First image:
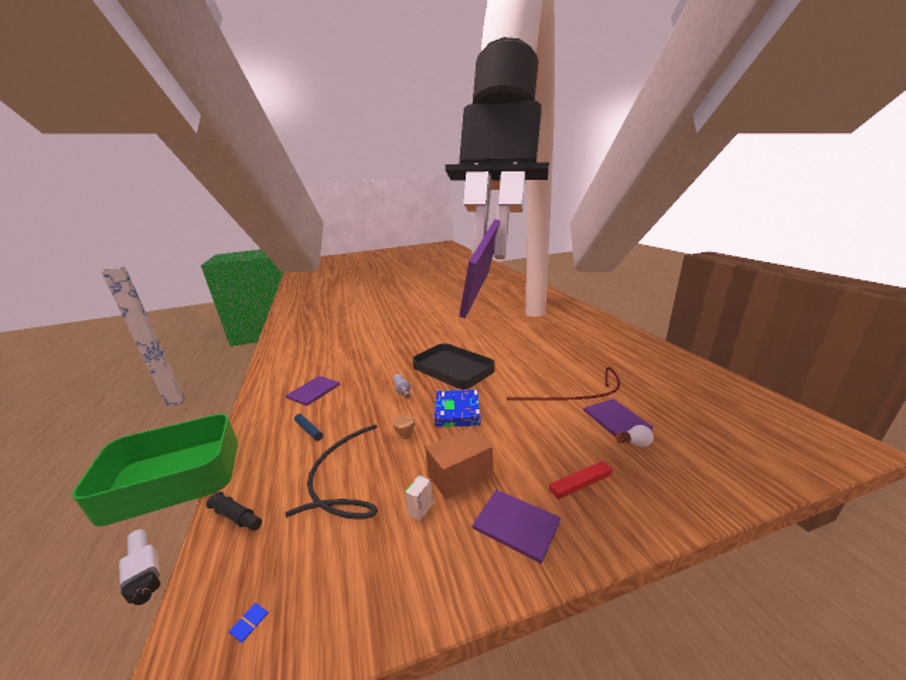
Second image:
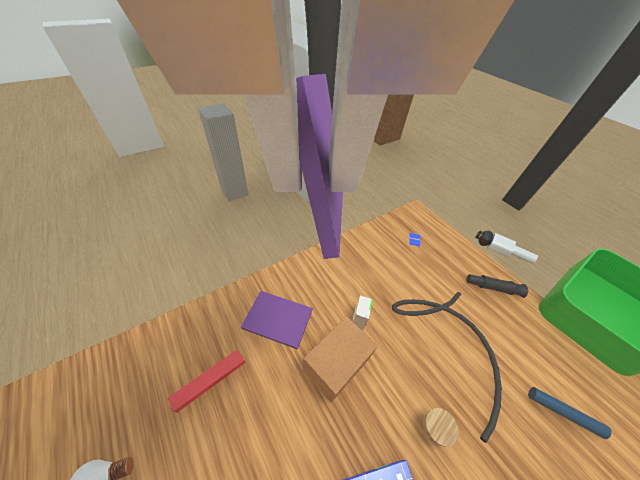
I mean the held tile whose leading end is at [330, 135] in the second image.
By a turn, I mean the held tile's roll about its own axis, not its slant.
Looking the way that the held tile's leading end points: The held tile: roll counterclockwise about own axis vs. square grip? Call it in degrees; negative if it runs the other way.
+12
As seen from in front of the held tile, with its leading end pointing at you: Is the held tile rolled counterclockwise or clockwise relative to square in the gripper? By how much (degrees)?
12° clockwise
